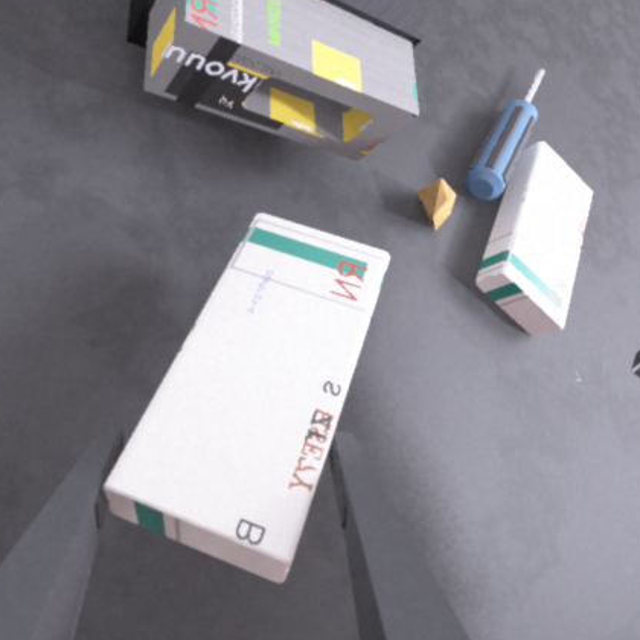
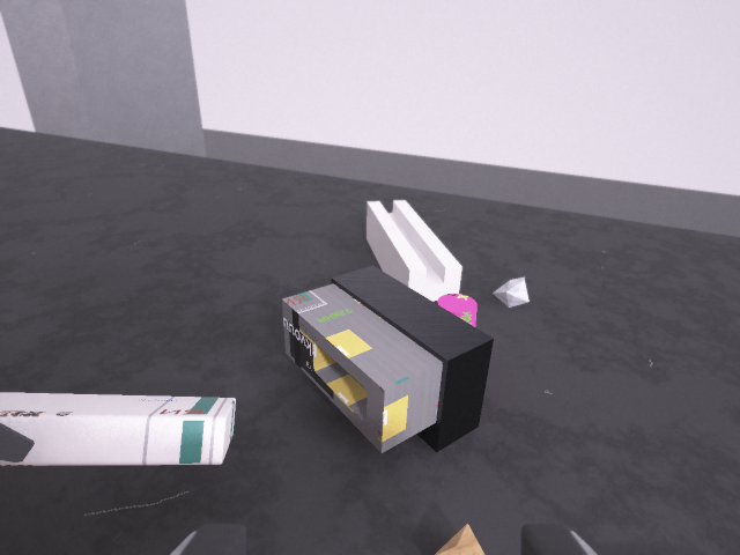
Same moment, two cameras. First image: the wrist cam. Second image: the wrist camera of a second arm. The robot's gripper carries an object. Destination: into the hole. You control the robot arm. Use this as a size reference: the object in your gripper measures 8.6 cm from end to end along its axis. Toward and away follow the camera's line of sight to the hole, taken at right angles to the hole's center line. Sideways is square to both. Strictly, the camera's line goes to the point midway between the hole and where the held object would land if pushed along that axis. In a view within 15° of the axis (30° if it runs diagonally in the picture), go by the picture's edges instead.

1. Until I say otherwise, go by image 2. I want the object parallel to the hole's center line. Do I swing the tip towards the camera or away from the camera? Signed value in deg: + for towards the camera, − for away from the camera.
-16

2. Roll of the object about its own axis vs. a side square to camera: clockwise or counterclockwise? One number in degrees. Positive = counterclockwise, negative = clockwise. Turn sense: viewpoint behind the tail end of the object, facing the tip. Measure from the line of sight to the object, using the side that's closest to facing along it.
-13

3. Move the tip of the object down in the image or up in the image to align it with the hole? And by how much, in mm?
0 mm

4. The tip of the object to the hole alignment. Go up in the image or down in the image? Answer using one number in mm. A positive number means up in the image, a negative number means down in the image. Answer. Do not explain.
0

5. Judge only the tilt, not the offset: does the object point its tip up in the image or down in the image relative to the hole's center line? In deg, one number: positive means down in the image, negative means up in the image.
+25

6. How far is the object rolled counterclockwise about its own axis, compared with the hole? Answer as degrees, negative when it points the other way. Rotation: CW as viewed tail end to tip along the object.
+29

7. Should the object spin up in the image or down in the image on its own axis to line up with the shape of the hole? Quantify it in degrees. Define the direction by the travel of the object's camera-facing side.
down, 29 deg
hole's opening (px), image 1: (310, 112)
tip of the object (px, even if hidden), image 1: (318, 249)
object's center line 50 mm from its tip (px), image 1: (257, 389)
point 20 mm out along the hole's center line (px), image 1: (311, 168)
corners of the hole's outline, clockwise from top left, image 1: (267, 74), (379, 117), (346, 144), (239, 106)
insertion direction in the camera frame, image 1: [0.00, -0.94, 0.34]
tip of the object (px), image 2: (229, 427)
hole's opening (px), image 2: (337, 379)
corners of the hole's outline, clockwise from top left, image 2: (312, 339), (367, 390), (366, 424), (313, 370)
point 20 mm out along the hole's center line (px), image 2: (294, 398)
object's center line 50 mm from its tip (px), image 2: (75, 426)
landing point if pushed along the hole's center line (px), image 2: (339, 380)
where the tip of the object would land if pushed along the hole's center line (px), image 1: (313, 112)

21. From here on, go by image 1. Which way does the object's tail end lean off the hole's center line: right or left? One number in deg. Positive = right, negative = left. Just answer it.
-18

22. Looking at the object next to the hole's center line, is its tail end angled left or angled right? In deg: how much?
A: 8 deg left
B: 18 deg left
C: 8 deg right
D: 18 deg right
B

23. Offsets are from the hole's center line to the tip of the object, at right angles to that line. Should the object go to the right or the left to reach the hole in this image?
The left
